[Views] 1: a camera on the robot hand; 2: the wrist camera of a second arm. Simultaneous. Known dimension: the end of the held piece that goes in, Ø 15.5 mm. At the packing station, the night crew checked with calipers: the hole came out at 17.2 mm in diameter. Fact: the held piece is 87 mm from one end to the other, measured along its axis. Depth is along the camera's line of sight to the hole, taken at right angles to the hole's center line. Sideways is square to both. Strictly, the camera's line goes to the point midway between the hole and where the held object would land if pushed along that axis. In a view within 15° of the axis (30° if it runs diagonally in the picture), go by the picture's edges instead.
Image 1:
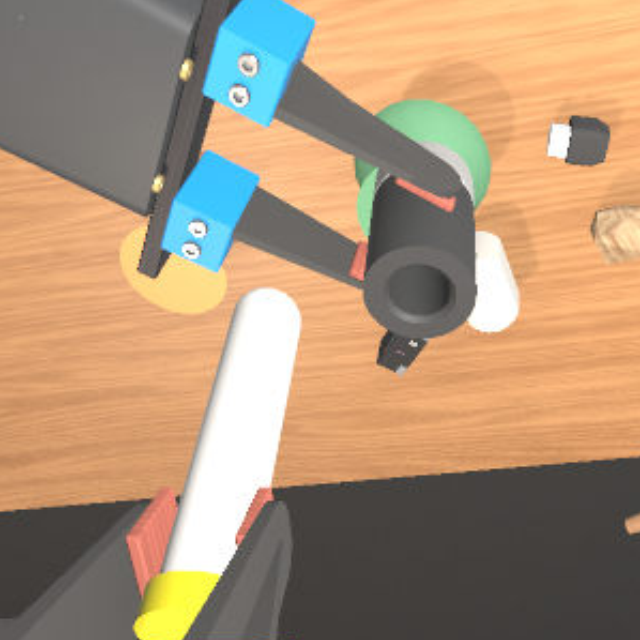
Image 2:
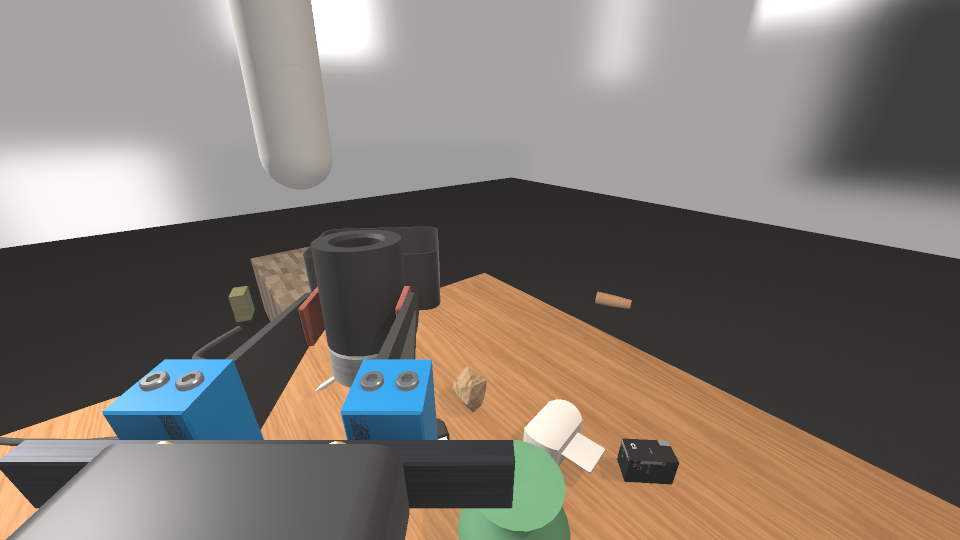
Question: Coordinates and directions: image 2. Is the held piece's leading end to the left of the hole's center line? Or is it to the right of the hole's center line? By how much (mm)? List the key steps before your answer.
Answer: Leading end at x=302, y=188, hole at x=357, y=239
Gap along the axis ≈ 23.0 mm
Pushed straight in, it lands at x=317, y=276
Its miss has a component of 43.5 px to the left
Scale that way ≈ 3.38 px/mm
Offset = 43.5 / 3.38 = 12.9 mm
Final answer: left, 12.9 mm
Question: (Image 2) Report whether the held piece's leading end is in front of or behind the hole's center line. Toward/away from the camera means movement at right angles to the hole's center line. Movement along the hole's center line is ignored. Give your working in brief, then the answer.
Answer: Image 2: leading end at x=302, y=188, hole at x=357, y=239
Image 1: leading end at x=272, y=300, hole at x=419, y=295
Let g be the gap along the axis, d the offset away from image 2's camera, and s the offset to the right in image 2
s ≈ -12.9 mm
In image 2 it looks 13.4 mm out along the axis: 0.97 g + 0.24 d + 0.01 s = 13.4
In image 1 it looks -35.1 mm across the axis (right is positive): 1.0 d - 0.03 s = -35.1
Solving: g = 22.7 mm, d = -35.5 mm
Final answer: in front
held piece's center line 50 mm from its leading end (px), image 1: x=233, y=462
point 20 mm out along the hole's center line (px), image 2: x=350, y=184
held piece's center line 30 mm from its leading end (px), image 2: x=278, y=46
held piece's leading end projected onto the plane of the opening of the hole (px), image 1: x=285, y=244
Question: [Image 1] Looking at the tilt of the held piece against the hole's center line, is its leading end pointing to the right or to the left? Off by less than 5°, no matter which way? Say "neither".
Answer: neither
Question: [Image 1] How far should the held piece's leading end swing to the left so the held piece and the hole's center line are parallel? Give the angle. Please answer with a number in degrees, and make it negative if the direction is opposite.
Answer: 0
